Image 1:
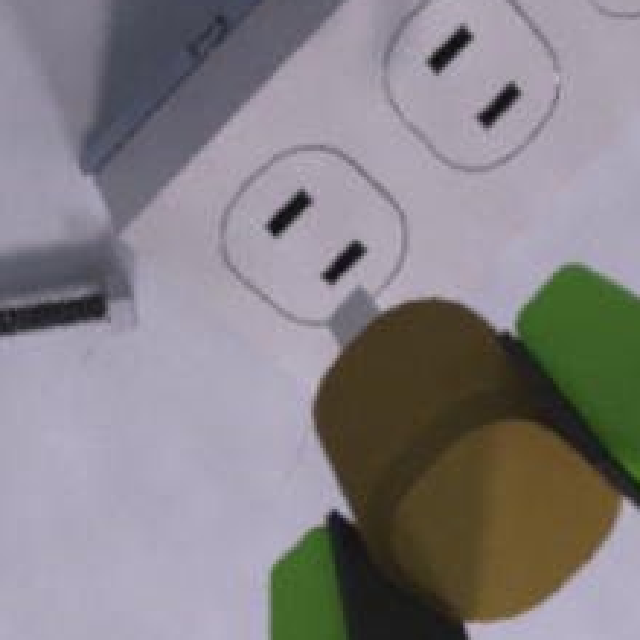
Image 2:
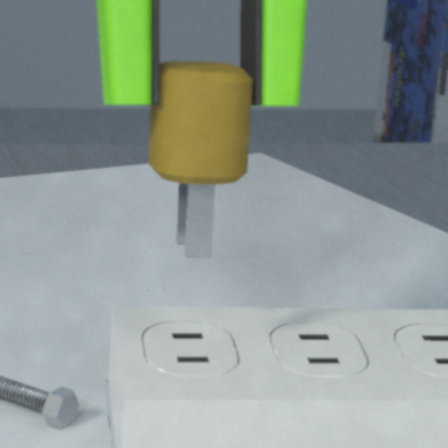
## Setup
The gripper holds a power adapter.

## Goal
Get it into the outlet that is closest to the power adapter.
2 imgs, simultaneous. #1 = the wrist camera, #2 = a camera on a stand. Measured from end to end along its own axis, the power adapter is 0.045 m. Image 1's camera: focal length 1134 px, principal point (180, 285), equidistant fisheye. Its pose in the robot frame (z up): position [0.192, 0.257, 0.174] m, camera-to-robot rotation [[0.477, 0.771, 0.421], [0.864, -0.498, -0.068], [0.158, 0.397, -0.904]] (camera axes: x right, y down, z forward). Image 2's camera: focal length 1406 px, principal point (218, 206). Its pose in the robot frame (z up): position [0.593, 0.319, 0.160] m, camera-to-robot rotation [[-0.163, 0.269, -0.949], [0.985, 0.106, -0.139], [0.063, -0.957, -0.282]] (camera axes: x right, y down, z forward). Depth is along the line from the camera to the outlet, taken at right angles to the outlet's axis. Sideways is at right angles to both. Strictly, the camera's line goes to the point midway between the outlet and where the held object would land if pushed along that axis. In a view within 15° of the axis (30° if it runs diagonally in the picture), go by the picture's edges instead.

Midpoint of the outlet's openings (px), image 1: (317, 238)
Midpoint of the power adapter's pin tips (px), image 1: (380, 333)
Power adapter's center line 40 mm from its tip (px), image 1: (487, 495)
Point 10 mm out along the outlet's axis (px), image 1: (340, 268)
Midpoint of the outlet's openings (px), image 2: (190, 347)
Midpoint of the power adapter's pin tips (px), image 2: (193, 250)
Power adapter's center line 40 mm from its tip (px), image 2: (201, 88)
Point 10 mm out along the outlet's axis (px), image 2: (192, 312)
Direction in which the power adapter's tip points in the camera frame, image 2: [-0.05, 0.98, 0.21]
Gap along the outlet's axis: 26.8 mm
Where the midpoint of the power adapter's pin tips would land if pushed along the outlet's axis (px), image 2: (185, 347)
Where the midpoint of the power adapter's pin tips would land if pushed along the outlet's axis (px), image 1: (312, 244)

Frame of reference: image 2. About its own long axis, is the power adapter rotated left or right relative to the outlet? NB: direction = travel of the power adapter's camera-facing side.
Right

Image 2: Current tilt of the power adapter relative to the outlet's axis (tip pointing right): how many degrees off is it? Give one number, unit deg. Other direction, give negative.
1

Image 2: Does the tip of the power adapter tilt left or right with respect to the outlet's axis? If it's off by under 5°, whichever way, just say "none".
none

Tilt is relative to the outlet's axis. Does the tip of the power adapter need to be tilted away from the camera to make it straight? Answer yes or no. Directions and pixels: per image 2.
yes

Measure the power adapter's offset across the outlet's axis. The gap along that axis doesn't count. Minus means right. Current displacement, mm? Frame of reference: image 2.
1.1 mm

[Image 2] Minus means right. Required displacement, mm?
-1.1 mm

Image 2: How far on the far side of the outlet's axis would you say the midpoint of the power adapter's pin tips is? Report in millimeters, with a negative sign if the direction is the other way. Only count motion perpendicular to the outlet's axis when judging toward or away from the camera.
-0.3

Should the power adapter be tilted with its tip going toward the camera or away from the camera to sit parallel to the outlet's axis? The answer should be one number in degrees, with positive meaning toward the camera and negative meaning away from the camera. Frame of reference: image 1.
10
